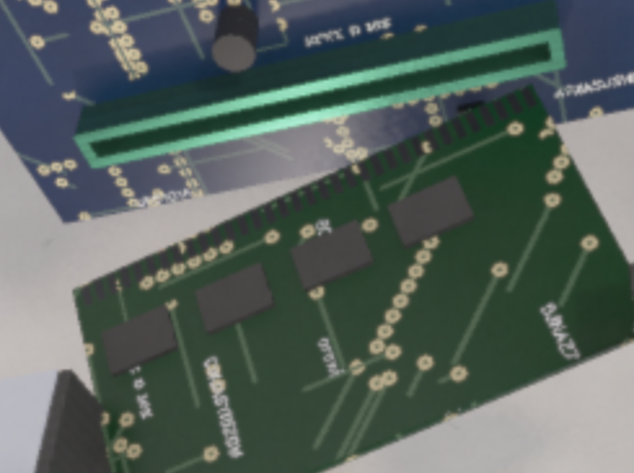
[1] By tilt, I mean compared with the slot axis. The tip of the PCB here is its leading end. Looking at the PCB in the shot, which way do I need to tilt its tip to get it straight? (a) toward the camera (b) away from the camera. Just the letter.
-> b

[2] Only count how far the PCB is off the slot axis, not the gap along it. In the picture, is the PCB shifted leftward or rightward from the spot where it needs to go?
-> It's shifted leftward.

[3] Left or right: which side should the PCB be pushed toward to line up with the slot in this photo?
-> right

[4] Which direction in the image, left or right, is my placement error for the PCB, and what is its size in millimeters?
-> Left, 0.7 mm

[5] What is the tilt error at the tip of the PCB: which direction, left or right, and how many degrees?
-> Left, 19.2°

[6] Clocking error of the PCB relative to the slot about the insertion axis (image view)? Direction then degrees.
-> CCW 1.6 deg

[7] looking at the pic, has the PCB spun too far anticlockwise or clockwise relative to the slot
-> anticlockwise

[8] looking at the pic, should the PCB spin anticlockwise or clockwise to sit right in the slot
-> clockwise
